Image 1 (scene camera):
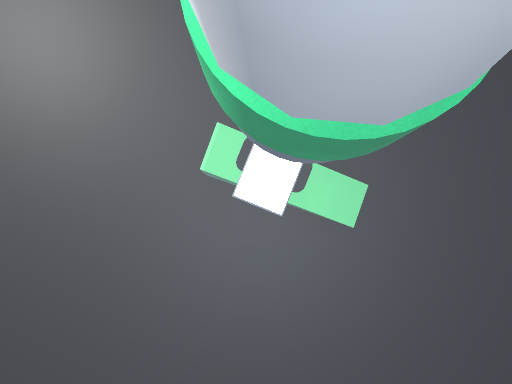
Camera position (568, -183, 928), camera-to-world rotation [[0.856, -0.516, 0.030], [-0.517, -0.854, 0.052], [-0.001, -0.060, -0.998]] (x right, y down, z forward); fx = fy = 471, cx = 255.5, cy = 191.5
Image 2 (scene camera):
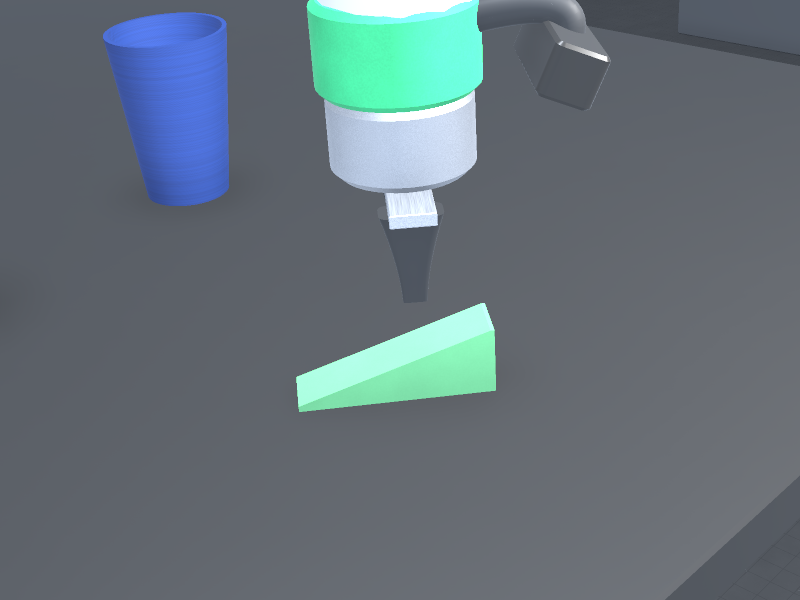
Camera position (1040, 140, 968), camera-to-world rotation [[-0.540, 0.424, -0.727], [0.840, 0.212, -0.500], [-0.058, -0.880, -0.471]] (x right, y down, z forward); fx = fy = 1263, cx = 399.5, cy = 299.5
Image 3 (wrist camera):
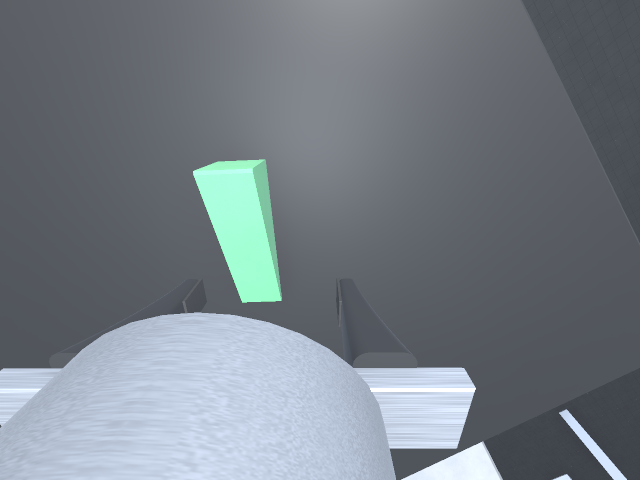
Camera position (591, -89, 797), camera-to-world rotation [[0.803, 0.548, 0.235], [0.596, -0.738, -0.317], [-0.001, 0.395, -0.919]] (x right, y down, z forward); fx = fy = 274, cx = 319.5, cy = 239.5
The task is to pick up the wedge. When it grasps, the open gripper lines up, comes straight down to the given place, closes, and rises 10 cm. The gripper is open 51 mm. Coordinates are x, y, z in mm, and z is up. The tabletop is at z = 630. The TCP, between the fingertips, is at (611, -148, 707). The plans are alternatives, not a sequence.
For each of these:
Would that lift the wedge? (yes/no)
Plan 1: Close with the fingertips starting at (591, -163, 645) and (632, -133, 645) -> no
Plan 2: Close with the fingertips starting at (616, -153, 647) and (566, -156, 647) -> no
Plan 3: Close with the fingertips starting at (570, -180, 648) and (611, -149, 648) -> yes
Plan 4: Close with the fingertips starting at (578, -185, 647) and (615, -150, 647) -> yes
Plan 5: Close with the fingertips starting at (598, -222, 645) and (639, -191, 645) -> no
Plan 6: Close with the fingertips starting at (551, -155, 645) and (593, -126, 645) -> yes
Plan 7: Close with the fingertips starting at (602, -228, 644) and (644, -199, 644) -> no
